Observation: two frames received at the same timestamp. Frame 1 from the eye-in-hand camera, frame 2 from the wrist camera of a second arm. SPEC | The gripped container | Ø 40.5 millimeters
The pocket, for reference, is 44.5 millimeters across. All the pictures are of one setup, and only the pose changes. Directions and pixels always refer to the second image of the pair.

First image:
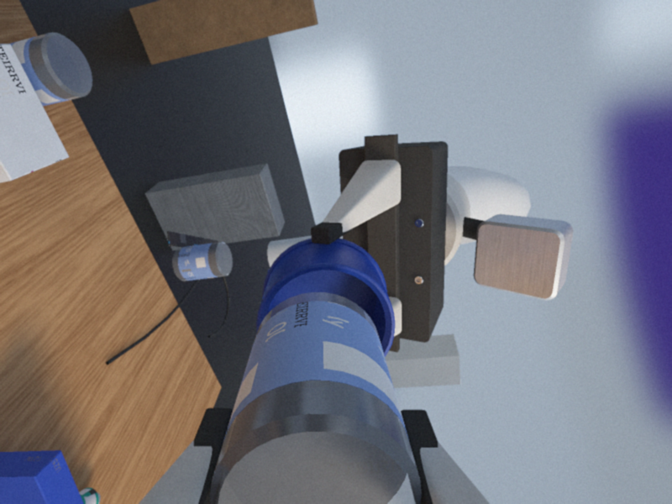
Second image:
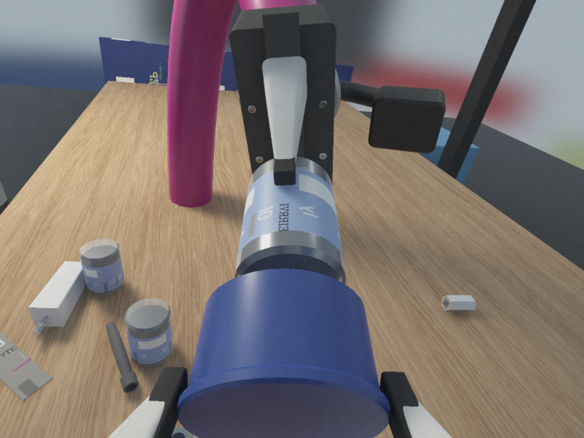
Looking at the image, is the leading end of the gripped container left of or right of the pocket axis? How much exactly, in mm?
Right, 2 mm

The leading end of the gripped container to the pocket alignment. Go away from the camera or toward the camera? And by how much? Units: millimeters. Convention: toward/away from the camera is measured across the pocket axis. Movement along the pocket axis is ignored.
Toward, 3 mm

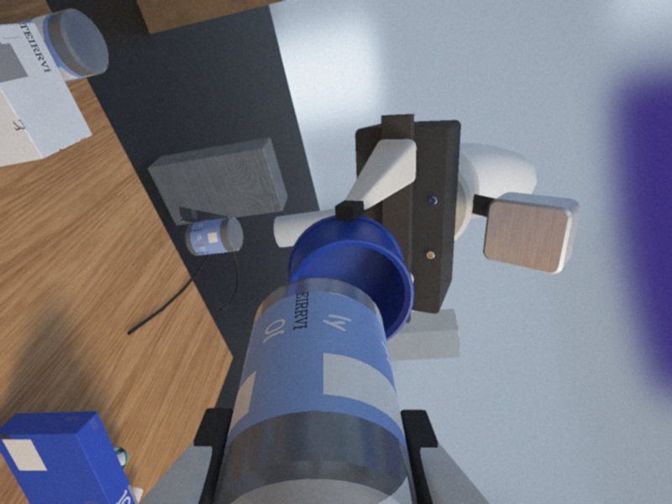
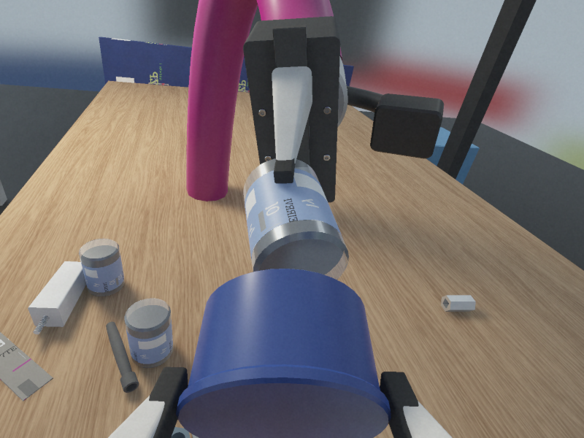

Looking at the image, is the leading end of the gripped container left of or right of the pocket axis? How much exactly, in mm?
Right, 7 mm

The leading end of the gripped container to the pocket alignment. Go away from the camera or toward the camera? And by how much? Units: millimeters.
Toward, 12 mm

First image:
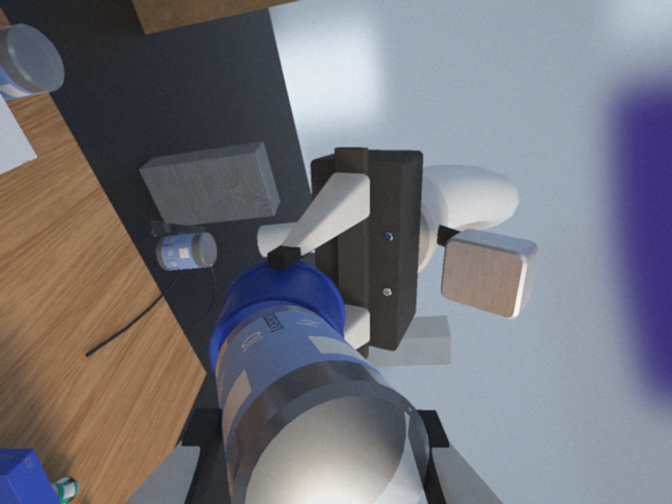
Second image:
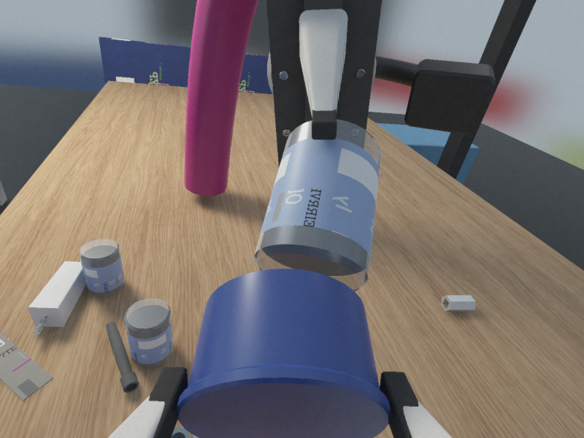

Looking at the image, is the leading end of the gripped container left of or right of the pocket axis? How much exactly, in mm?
Right, 8 mm

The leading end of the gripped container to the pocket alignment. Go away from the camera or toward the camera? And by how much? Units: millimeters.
Away, 2 mm

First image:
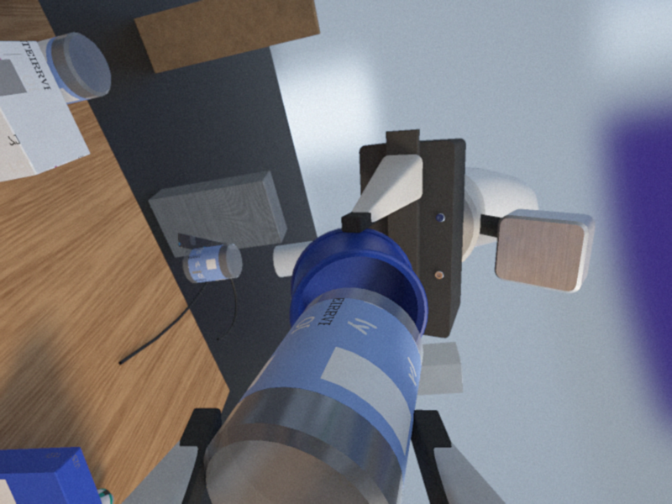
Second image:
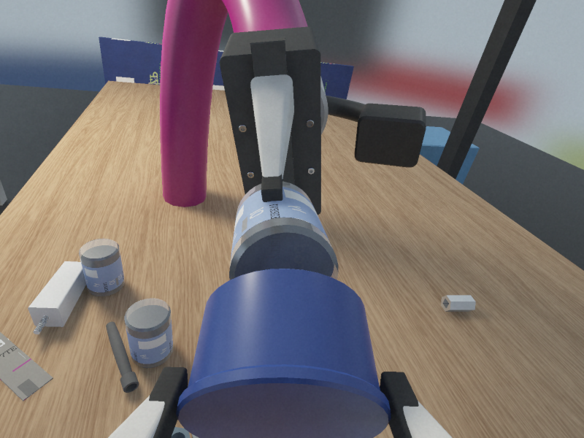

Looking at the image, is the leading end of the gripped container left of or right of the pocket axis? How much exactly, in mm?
0 mm

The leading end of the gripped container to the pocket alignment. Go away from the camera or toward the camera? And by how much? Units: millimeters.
Toward, 2 mm
